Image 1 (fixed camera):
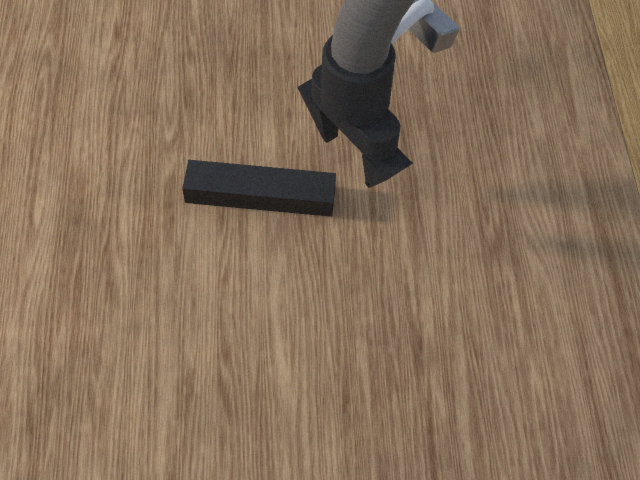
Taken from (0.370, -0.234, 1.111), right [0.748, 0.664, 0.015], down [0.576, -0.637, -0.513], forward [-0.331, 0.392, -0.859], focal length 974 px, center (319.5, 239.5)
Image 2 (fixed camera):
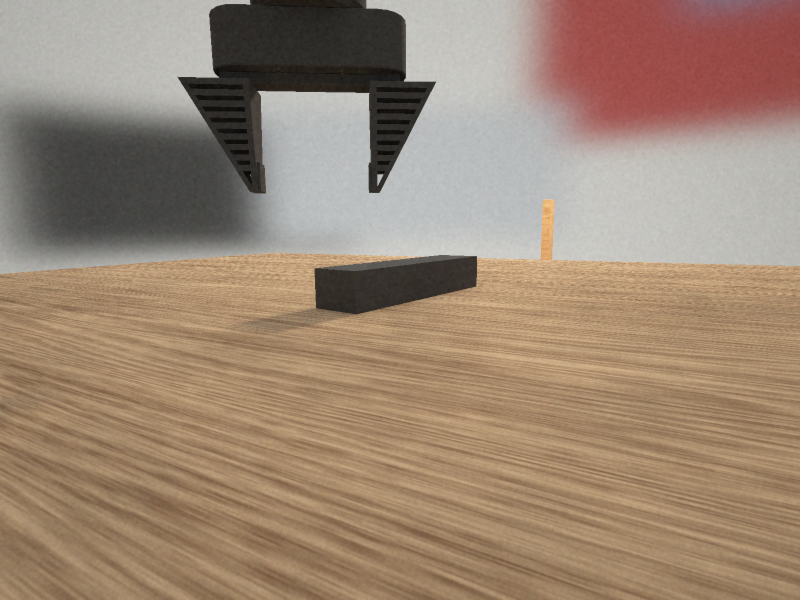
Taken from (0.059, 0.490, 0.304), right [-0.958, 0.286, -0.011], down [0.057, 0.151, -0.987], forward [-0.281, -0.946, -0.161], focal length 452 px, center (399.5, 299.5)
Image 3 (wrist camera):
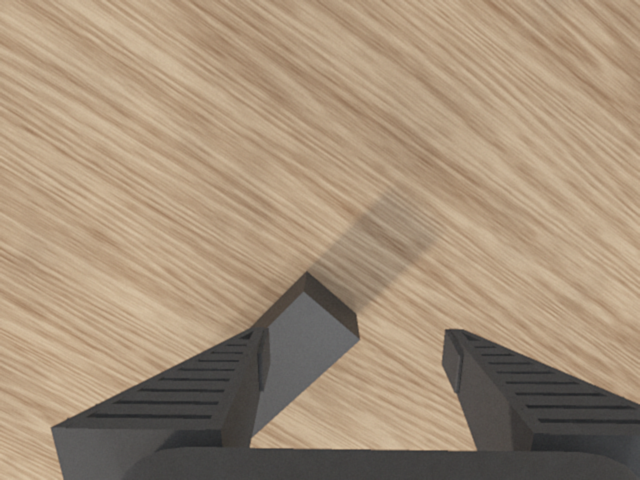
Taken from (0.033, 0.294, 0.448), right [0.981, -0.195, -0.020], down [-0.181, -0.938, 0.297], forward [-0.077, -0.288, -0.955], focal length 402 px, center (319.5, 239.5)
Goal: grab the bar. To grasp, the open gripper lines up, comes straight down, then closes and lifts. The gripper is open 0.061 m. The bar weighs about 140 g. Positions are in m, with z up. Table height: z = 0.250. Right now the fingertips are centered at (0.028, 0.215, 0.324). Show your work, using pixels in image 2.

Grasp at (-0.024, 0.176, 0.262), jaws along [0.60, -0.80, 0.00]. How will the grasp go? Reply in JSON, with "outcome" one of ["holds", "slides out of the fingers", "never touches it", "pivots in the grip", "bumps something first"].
Open fingertips: (354, 282) and (421, 287)
Their height above the table: 0.012 m
Way in: clear.
The fingers overlap it by 0.015 m from their tips.
Width at the pads: 0.036 m
Once gripped, the pads press on it head-on.
Weight: about 140 g
Center of mass: (407, 278), 0.028 m horizontally from the middle of where it's gripped
The pads can hold that.
Answer: {"outcome": "holds"}
